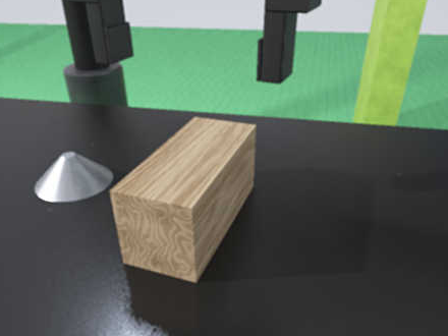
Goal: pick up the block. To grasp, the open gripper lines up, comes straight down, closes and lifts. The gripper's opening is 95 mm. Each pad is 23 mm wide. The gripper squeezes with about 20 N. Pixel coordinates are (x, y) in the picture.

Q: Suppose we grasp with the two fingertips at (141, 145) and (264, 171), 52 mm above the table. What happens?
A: It's held firmly, and lifts cleanly.
